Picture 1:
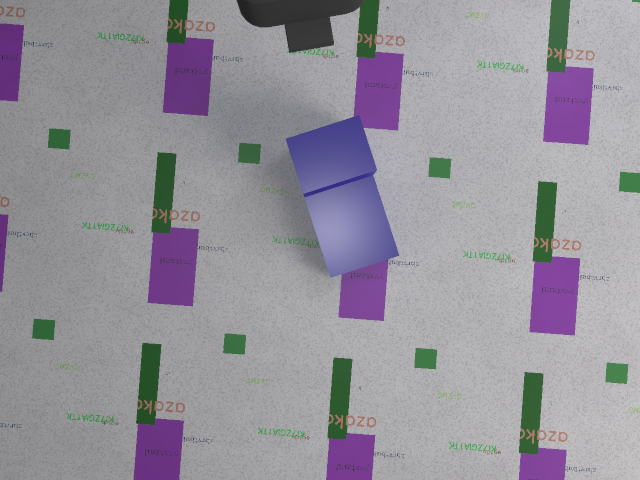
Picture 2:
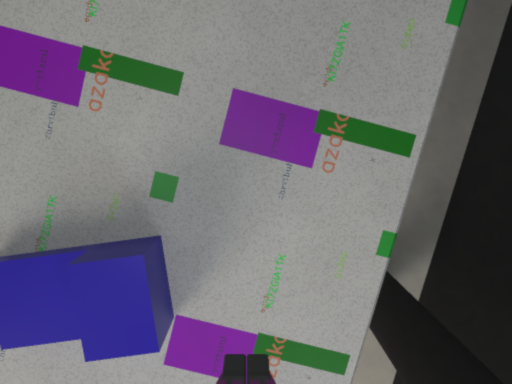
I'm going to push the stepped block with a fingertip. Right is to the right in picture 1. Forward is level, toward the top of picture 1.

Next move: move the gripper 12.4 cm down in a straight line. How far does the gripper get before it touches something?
All the way
